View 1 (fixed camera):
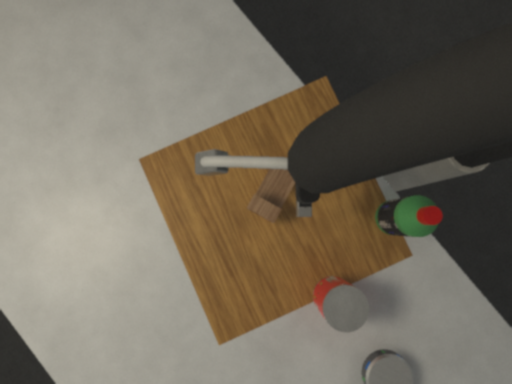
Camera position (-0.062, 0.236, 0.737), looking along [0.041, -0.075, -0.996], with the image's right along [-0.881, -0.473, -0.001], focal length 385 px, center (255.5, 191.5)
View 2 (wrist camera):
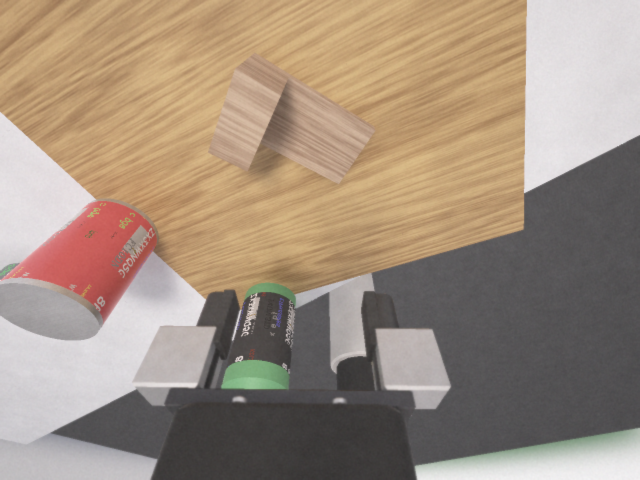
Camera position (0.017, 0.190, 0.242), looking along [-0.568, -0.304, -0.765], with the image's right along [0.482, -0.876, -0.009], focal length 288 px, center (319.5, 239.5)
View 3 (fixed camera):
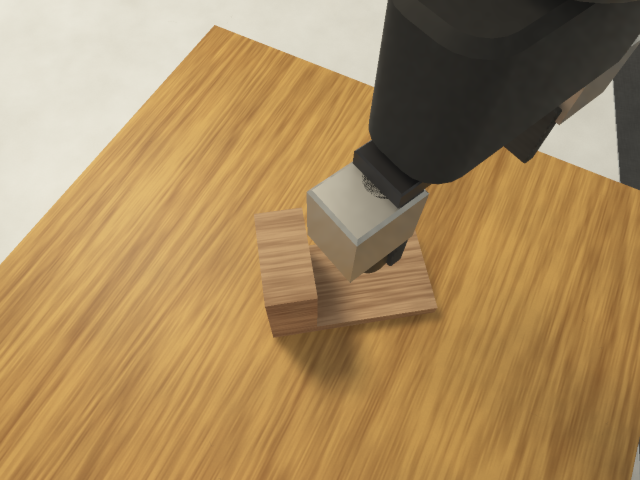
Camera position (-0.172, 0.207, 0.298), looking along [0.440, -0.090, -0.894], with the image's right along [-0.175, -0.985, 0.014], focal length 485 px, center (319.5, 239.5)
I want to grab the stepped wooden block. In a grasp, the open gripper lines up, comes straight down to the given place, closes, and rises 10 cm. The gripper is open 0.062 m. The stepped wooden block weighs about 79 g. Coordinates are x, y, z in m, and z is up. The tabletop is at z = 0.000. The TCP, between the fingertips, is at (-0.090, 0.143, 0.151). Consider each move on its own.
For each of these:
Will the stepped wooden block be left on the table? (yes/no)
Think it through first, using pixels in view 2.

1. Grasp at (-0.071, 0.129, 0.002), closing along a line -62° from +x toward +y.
Open fingertips: (299, 155) and (370, 156)
Their height above the table: 0.002 m
Way in: a finger hits the stepped wooden block at (297, 150).
Answer: yes

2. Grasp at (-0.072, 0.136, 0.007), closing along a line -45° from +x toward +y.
Open fingertips: (292, 165) and (363, 145)
Their height above the table: 0.007 m
Way in: a finger hits the stepped wooden block at (367, 136).
Answer: yes

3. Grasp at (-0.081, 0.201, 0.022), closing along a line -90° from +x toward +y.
Open fingertips: (207, 115) and (284, 154)
Their height above the table: 0.022 m
Way in: clear.
The fingers overlap it by 0.037 m from their tips.
Width at the pads: 0.027 m
Once gripped, the pads press on it head-on.
Weight: about 79 g
Center of mass: (273, 119), 0.026 m horizontally from the middle of where it's gripped
The pads can hold that.
Answer: no

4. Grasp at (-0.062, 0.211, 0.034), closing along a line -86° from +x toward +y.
Open fingertips: (193, 88) and (282, 128)
Their height above the table: 0.034 m
Way in: clear.
The fingers overlap it by 0.026 m from their tips.
Width at the pads: 0.028 m
Once gripped, the pads press on it head-on.
Weight: about 79 g
Center of mass: (273, 119), 0.014 m horizontally from the middle of where it's gripped
The pads can hold that.
Answer: no

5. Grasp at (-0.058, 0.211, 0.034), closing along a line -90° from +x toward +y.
Open fingertips: (194, 79) and (283, 126)
Their height above the table: 0.034 m
Way in: clear.
The fingers overlap it by 0.025 m from their tips.
Width at the pads: 0.026 m
Once gripped, the pads press on it head-on.
Weight: about 79 g
Center of mass: (273, 119), 0.016 m horizontally from the middle of where it's gripped
The pads can hold that.
Answer: no

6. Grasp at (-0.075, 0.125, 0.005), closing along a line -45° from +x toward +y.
Open fingertips: (302, 172) and (371, 154)
Their height above the table: 0.005 m
Way in: clear.
The fingers overlap it by 0.005 m from their tips.
They meet a corner or a slope.
That's too steep for friction to hold.
Answer: yes
